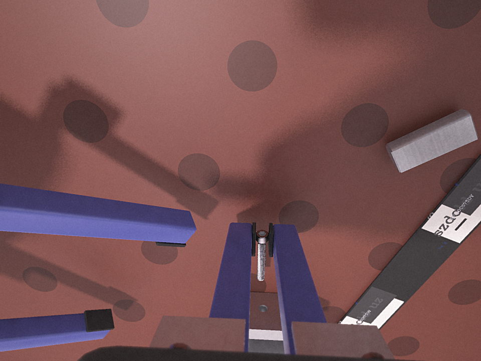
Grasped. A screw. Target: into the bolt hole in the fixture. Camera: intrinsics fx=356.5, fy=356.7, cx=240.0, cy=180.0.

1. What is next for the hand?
Tilt the screw's rear end 4° away from the viewer, pivoting on its tip. Shift the screw 2.4 mm to the right and 0.8 mm toward the viewer. Then slide it straight in.
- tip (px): (260, 278)
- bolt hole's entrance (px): (263, 308)
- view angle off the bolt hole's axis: 41°
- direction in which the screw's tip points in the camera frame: [0.01, 0.83, 0.56]
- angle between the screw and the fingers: 68°
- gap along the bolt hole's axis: 21.4 mm
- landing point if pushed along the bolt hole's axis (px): (258, 306)
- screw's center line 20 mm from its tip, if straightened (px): (263, 248)
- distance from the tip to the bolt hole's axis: 2.5 mm
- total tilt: 5°
